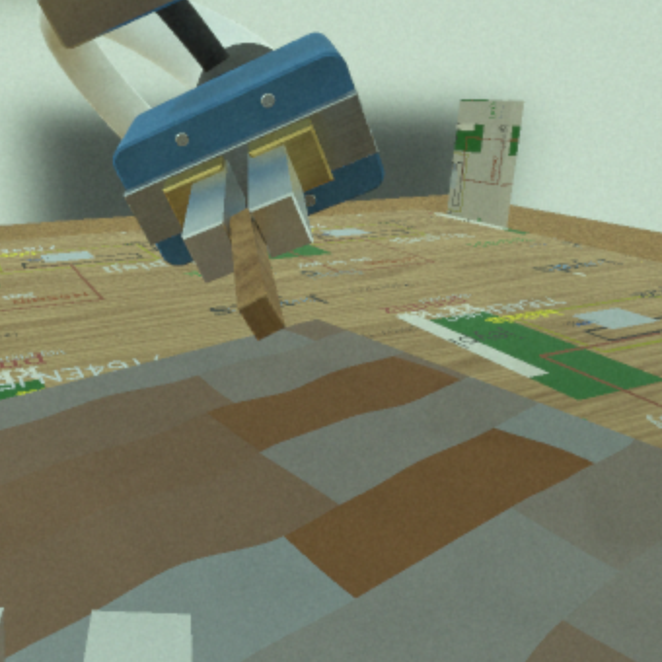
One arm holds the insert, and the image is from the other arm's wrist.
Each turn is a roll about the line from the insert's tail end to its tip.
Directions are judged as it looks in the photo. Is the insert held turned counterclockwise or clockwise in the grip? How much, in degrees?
6.1 degrees counterclockwise
